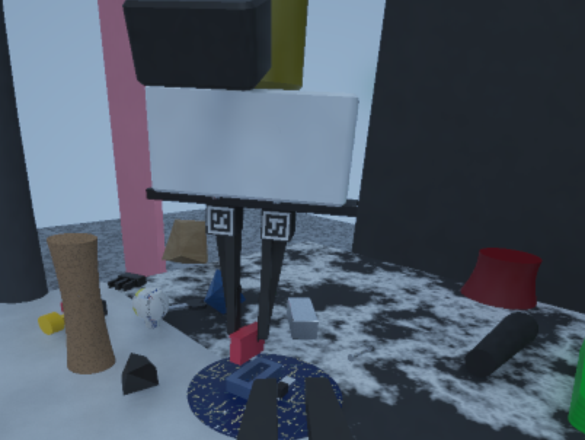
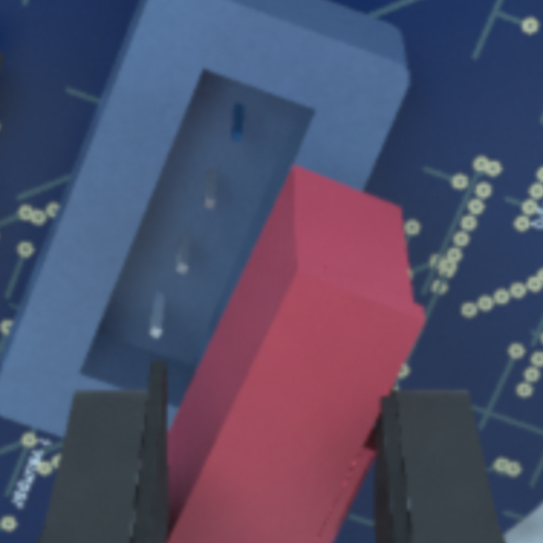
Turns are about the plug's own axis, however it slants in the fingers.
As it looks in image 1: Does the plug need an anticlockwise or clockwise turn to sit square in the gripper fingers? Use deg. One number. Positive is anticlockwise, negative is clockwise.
23
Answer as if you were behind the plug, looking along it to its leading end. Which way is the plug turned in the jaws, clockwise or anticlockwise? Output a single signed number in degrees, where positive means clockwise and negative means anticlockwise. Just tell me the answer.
23
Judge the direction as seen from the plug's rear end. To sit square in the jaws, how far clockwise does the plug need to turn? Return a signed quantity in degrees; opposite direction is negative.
-23
